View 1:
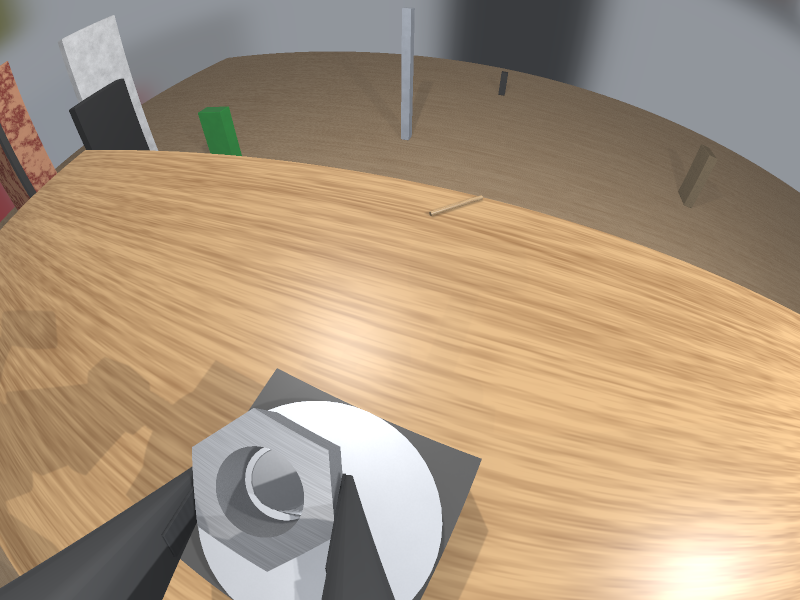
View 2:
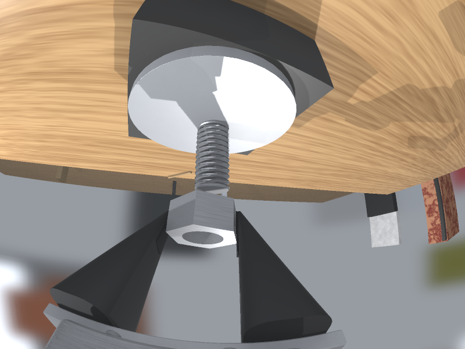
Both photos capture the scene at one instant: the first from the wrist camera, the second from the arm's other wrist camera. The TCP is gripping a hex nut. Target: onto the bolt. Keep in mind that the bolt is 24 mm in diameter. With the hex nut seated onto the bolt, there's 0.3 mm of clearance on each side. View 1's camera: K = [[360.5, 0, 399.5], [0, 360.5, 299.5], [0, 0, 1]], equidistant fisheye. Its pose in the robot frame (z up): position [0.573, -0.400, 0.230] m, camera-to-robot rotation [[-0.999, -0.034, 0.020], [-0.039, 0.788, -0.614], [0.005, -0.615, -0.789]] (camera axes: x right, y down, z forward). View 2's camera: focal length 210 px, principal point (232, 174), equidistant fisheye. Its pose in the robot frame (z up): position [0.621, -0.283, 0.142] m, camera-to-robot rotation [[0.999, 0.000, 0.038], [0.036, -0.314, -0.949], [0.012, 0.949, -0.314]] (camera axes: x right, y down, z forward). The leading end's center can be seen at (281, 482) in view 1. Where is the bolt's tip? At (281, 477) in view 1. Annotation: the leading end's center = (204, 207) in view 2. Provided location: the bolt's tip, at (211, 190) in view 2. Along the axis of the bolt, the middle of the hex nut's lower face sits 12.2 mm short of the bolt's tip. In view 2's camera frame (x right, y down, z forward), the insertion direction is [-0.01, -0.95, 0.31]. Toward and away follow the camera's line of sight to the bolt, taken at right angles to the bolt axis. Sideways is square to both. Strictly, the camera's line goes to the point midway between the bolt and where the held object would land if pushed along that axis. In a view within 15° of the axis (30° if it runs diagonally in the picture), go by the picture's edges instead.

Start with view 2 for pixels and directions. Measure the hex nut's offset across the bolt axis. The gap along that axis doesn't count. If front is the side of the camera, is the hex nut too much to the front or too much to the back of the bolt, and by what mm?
Too much to the front, 2.9 mm.
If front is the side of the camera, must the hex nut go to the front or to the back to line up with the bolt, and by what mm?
To the back, 2.9 mm.
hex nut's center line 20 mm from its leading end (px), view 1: (258, 492)
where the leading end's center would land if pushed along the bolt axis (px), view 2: (205, 189)
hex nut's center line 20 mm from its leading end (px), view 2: (202, 237)
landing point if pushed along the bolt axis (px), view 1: (292, 488)
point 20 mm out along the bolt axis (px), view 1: (262, 465)
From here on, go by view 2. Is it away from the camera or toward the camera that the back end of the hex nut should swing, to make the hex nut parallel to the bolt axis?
away
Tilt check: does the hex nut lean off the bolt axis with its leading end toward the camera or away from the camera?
away
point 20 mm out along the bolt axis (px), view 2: (211, 220)
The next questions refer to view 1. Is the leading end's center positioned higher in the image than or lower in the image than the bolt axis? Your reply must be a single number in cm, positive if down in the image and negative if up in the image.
0.14
